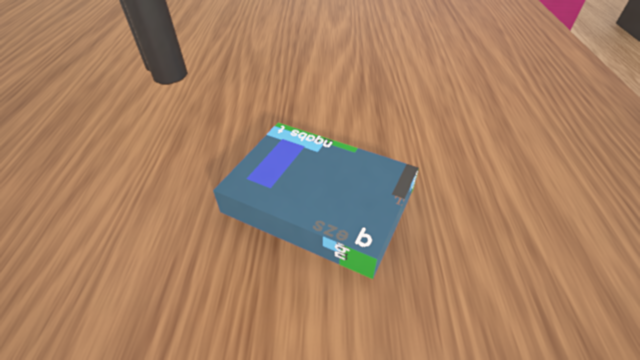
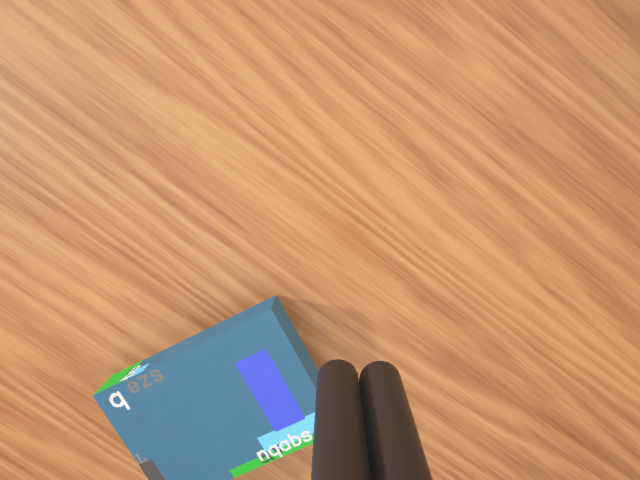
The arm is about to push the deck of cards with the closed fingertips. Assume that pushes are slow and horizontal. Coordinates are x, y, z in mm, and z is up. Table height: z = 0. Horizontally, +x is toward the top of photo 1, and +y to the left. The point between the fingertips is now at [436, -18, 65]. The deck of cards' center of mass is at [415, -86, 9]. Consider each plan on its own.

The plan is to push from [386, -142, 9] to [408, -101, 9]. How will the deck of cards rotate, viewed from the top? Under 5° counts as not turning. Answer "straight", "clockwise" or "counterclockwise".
straight

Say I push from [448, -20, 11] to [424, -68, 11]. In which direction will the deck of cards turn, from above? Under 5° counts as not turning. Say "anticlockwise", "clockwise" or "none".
none

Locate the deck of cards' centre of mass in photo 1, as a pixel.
[318, 190]

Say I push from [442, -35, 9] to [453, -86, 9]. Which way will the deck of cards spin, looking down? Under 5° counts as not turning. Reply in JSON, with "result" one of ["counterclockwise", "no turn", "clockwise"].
{"result": "clockwise"}

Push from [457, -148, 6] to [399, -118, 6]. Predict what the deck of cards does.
It slides, and turns clockwise by about 35° (seen from above).

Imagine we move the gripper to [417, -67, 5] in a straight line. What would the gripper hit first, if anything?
The deck of cards

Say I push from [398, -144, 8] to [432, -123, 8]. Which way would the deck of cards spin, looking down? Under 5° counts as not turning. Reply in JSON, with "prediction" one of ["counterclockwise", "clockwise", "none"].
{"prediction": "counterclockwise"}

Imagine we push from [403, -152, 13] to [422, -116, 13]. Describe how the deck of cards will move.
It slides, and turns counterclockwise by about 15° (seen from above).

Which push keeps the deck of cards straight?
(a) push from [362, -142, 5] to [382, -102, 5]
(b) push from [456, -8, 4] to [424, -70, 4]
(b)

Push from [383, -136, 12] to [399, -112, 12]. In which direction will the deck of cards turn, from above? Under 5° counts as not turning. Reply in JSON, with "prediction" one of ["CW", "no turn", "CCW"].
{"prediction": "no turn"}
